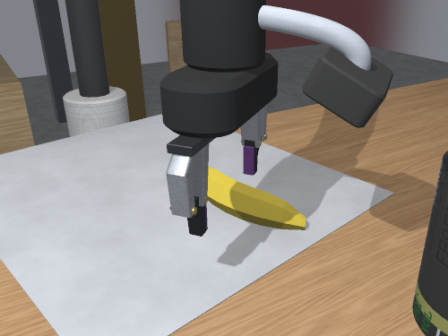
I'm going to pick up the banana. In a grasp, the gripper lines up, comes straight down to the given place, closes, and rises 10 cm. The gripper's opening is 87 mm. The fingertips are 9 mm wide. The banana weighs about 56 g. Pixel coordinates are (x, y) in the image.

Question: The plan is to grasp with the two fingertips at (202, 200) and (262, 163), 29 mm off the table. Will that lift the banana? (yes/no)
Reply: no
